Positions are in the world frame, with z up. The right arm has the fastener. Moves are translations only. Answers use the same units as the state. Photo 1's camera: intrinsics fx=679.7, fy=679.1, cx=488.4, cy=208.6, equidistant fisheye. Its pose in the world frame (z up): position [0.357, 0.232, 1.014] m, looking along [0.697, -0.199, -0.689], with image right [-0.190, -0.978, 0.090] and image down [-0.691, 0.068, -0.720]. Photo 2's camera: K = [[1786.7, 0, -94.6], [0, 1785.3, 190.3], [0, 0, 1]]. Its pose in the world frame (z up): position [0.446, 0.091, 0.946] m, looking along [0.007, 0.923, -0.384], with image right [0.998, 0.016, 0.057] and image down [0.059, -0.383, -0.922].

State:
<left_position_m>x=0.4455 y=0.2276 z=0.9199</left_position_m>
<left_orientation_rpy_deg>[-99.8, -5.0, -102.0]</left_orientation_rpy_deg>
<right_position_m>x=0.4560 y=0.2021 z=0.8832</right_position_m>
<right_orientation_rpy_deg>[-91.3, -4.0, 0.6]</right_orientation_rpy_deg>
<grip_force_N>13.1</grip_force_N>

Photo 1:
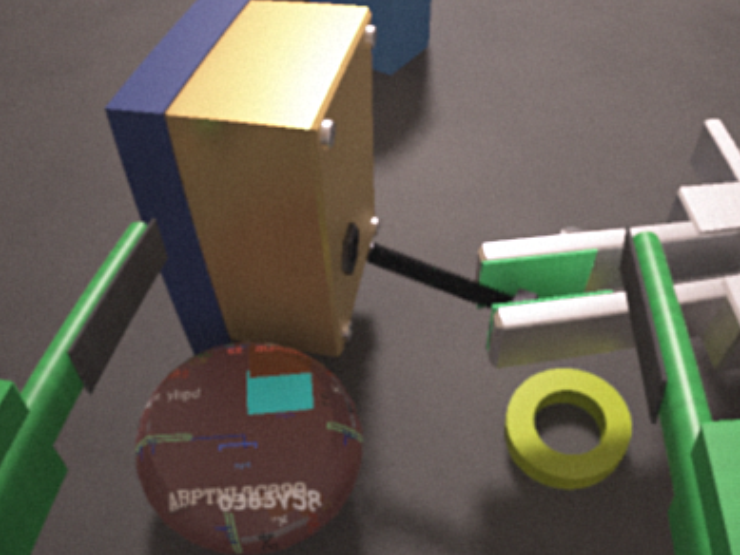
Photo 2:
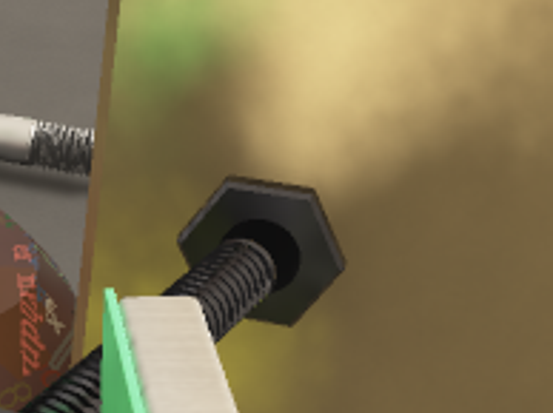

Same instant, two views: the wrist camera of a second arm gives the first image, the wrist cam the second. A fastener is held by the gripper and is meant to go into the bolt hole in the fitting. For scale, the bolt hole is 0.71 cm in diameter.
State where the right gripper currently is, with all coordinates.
x=0.4560 y=0.2021 z=0.8832
